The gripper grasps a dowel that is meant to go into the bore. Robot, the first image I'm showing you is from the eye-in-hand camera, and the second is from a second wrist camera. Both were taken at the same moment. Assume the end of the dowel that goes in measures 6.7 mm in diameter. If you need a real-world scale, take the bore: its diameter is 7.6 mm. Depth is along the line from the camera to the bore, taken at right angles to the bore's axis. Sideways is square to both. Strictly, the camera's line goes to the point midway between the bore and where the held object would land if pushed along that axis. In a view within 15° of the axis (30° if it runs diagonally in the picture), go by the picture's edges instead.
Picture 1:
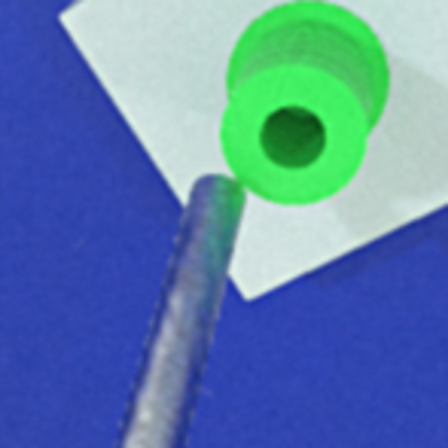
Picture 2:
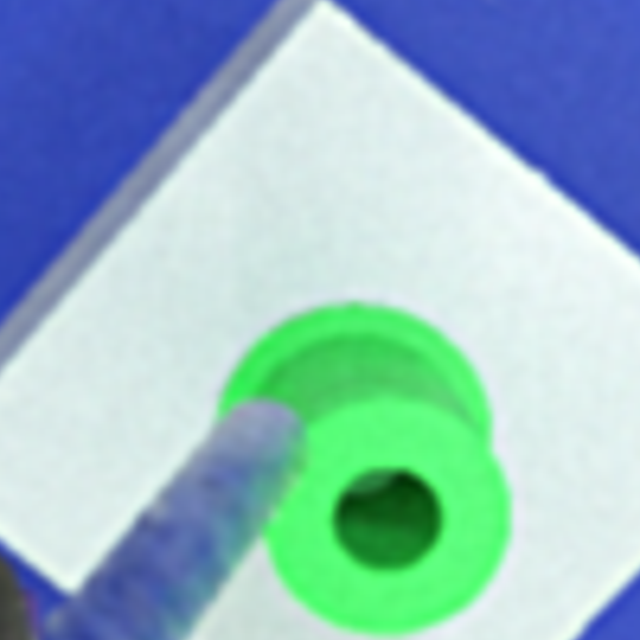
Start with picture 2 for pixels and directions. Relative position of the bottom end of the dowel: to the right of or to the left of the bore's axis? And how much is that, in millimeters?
left, 6.2 mm

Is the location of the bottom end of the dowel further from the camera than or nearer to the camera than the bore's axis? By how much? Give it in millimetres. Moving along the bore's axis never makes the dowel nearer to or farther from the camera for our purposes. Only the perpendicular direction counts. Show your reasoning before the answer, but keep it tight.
Picture 2: tip at (261, 447), bore at (387, 519)
Picture 1: tip at (218, 195), bore at (292, 137)
Let g be the gap along the axis, d the offset away from picture 2's camera, and s the offset to the right in picture 2
s ≈ -6.2 mm
In picture 2 it looks -7.5 mm out along the axis: 0.34 g + 0.94 d + 0.05 s = -7.5
In picture 1 it looks 8.3 mm out along the axis: 0.36 g - 0.23 d - 0.91 s = 8.3
Solving: g = 2.0 mm, d = -8.4 mm
So: nearer, 8.4 mm
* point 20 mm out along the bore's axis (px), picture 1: (274, 209)
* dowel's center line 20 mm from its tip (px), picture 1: (183, 323)
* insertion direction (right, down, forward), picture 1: [0.18, -0.51, 0.84]
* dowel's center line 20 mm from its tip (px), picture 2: (177, 555)
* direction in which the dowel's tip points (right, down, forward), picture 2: [0.38, -0.27, 0.88]
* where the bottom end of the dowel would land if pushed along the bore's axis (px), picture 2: (258, 437)
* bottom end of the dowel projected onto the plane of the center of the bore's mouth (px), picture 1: (221, 188)

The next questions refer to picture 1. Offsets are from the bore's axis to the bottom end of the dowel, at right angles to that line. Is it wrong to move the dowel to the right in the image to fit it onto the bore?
No
